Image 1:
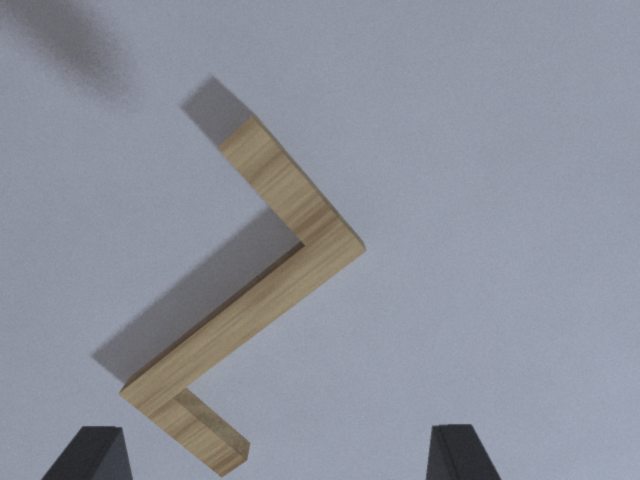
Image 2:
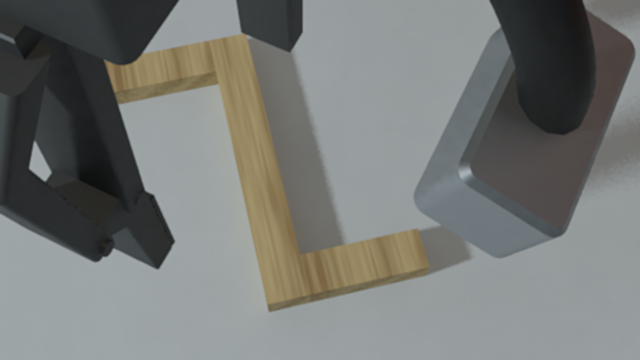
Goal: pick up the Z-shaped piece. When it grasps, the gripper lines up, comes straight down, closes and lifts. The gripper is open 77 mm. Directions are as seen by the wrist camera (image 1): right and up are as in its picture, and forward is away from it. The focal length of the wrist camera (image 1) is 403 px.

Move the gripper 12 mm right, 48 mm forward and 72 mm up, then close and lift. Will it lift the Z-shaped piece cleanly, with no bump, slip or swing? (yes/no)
yes

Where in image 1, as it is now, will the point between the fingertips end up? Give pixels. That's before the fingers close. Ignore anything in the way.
(322, 195)

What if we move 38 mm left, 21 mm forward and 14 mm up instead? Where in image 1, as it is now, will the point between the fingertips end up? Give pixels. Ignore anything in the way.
(162, 372)

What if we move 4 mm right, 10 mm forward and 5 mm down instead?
(295, 453)

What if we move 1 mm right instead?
(283, 454)

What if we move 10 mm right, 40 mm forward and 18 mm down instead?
(317, 444)
